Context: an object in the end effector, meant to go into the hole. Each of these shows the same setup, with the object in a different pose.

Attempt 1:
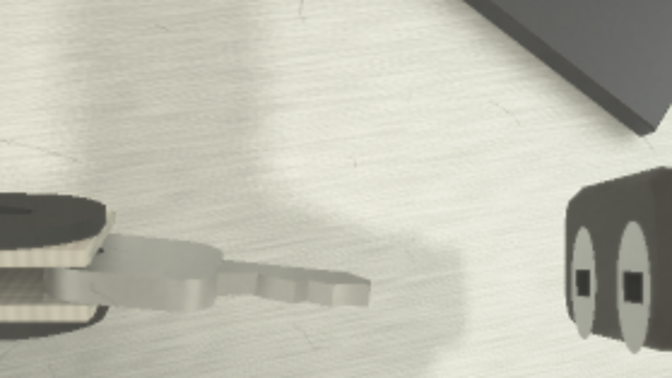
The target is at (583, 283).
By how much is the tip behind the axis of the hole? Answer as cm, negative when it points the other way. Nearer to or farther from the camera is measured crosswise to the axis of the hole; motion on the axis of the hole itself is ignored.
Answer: 0.3
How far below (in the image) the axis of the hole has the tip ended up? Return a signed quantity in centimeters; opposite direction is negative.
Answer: 0.1
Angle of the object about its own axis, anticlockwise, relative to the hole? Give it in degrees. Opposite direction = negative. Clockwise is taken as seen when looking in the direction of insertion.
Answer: -13.8
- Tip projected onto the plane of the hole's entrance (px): (578, 291)
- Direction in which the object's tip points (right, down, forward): [0.99, 0.10, 0.13]

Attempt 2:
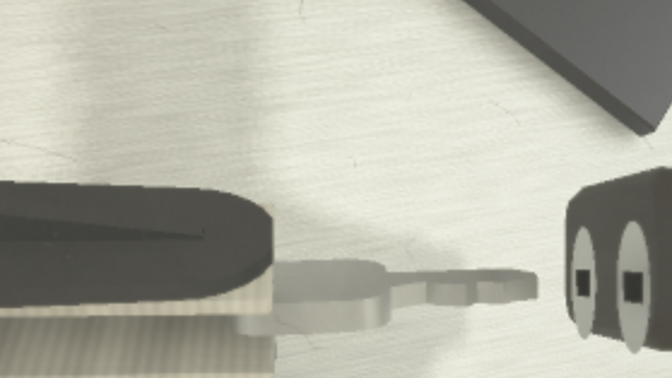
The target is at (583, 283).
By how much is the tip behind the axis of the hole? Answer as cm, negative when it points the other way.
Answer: 0.1
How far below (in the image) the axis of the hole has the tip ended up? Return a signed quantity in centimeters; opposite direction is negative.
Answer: 0.0
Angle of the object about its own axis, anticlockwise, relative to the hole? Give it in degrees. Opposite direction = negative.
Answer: -14.1
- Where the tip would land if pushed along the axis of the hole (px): (581, 285)
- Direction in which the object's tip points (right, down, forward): [0.99, -0.04, 0.13]

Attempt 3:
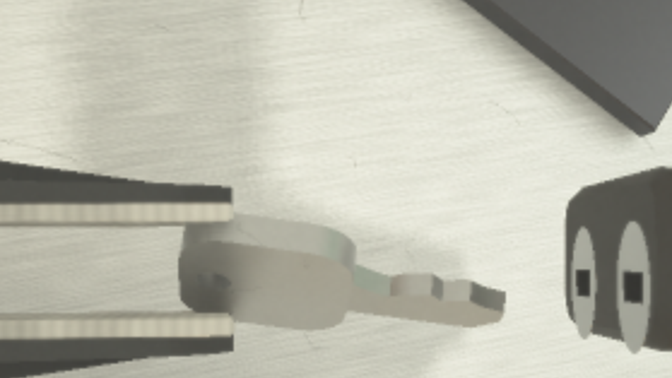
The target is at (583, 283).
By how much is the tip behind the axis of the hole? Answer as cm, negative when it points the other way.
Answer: -0.4
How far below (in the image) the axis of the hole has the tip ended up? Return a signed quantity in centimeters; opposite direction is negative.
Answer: 0.3
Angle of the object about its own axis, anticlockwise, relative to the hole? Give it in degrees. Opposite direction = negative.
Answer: 28.5
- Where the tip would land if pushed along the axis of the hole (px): (590, 305)
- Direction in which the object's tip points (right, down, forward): [0.98, 0.14, 0.14]

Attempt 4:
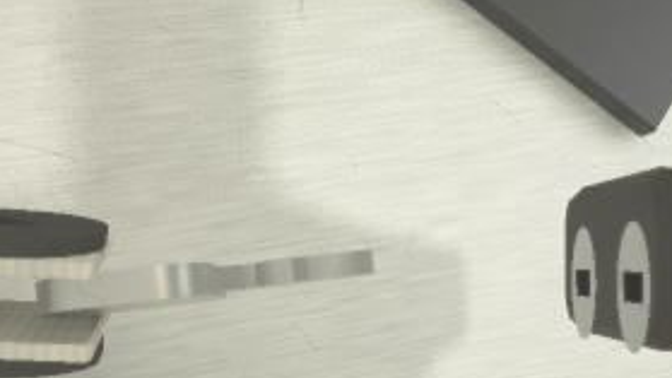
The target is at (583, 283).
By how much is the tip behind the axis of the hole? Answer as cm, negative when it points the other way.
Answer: -0.4
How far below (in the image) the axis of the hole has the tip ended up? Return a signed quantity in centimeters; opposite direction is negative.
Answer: -0.3
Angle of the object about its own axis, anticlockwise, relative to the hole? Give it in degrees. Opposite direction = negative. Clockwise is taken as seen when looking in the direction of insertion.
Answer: 3.6
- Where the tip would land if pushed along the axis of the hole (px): (591, 260)
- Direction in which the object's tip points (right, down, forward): [0.99, -0.12, 0.02]

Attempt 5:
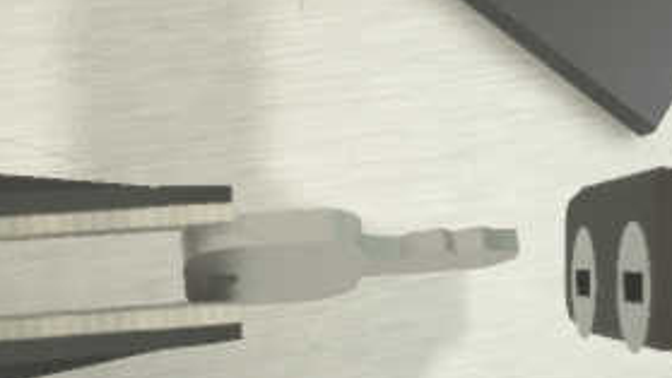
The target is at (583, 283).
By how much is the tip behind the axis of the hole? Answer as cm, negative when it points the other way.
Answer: -0.8
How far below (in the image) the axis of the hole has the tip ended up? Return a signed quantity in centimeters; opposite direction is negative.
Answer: -0.5
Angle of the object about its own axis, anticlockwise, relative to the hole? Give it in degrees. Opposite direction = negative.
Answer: 20.3
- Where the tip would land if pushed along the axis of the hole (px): (597, 243)
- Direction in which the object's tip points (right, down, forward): [0.97, -0.07, 0.21]

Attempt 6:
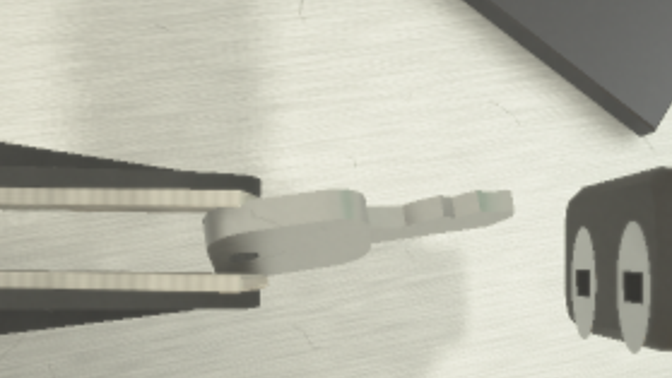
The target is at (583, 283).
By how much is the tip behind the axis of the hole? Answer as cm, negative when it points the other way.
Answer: 0.5
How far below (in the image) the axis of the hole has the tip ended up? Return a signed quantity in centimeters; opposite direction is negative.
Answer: -1.0
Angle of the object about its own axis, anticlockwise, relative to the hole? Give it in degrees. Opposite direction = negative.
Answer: 16.3
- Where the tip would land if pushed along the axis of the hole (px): (575, 203)
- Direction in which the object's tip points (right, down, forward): [0.98, -0.15, 0.12]

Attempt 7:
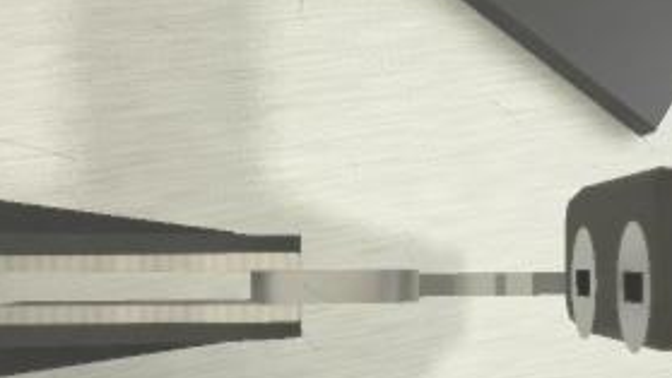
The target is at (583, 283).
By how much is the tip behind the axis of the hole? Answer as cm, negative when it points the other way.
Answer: 0.0
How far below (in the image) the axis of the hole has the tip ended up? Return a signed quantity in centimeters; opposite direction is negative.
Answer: 0.0
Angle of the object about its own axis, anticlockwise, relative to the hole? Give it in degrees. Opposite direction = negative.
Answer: 0.0
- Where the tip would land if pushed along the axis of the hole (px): (583, 283)
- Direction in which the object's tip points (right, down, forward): [0.99, -0.01, 0.13]

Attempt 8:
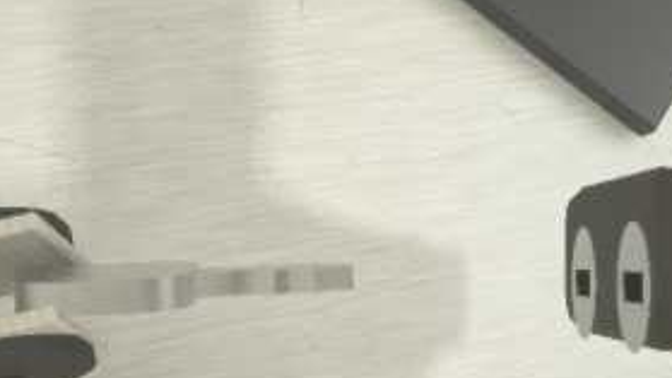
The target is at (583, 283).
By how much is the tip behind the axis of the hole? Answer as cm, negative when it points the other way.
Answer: -0.2
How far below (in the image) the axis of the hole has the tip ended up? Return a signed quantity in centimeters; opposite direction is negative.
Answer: -0.1
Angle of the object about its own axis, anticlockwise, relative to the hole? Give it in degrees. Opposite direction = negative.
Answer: -5.6
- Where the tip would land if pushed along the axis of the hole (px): (587, 274)
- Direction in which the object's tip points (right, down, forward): [0.99, -0.05, 0.13]
